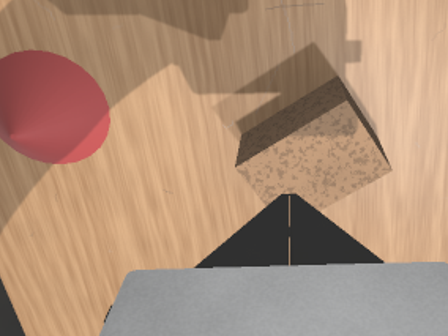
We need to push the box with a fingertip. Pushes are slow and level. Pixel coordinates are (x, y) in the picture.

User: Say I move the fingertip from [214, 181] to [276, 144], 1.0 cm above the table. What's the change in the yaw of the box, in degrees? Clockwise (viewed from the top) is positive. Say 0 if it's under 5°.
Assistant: 15

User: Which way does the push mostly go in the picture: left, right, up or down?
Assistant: right
